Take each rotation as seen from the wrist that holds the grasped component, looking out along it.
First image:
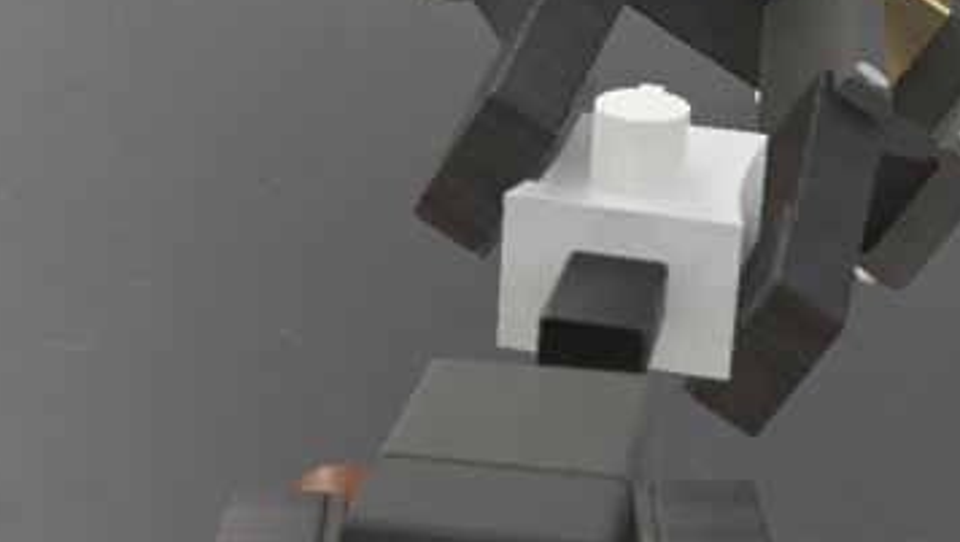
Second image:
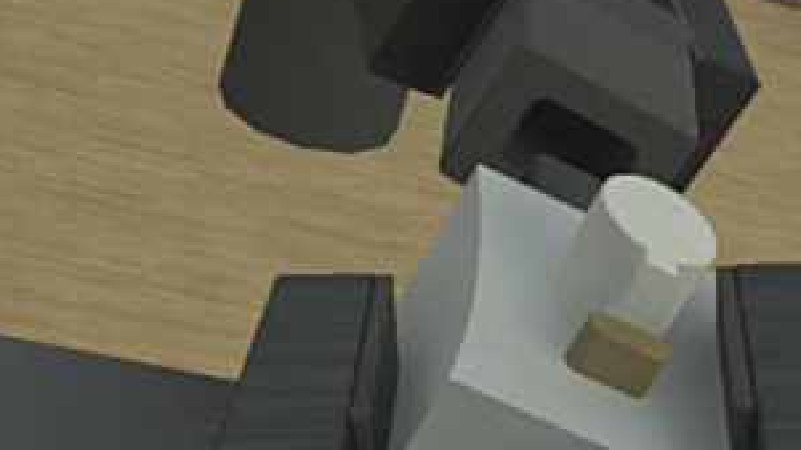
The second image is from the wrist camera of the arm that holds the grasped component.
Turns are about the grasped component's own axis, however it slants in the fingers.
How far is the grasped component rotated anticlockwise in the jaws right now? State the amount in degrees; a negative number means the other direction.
-29
